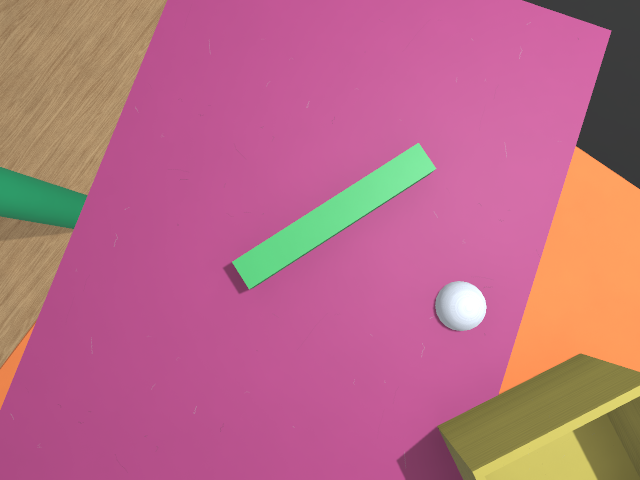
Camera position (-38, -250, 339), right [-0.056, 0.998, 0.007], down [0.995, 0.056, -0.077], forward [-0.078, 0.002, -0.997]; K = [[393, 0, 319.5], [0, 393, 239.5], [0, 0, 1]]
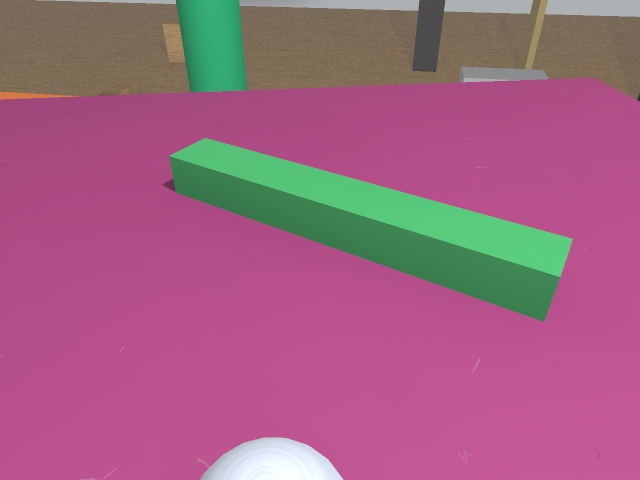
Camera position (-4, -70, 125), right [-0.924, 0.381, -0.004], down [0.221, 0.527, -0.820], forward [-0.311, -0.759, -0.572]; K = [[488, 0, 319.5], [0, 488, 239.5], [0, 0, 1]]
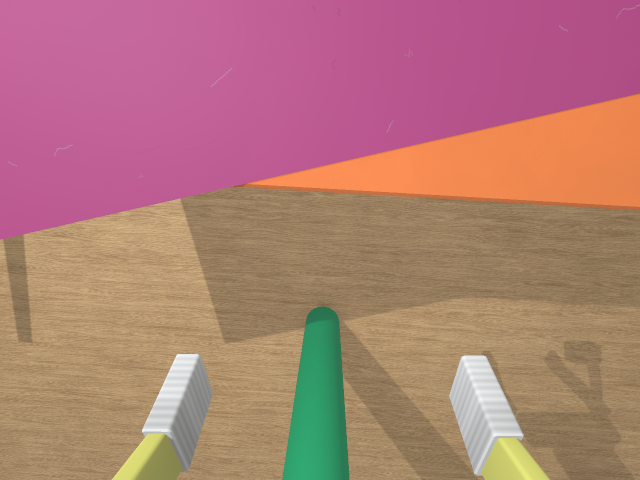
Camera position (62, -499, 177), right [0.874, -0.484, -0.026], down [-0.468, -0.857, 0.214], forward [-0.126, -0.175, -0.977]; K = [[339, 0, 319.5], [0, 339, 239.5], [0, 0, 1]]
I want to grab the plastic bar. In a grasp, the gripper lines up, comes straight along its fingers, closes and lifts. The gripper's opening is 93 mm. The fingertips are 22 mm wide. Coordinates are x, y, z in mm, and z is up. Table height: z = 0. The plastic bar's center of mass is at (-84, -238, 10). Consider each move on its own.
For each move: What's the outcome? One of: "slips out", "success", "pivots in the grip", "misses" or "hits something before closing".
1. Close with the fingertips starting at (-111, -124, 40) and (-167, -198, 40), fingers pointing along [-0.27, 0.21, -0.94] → misses
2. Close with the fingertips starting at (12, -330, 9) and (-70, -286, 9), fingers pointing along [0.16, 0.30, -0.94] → hits something before closing
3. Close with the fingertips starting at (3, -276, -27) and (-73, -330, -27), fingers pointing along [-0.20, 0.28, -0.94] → hits something before closing
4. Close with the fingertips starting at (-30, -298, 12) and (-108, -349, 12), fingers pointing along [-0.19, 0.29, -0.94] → hits something before closing
